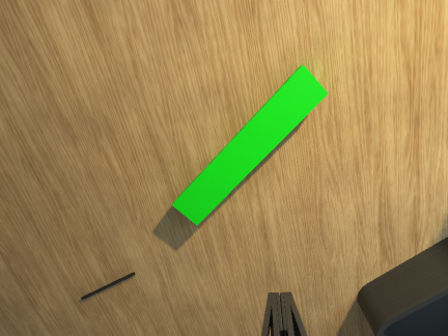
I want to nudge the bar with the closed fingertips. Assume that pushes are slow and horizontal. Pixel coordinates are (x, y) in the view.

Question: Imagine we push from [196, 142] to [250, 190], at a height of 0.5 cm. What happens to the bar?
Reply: It slides, and turns counterclockwise by about 40° (seen from above).
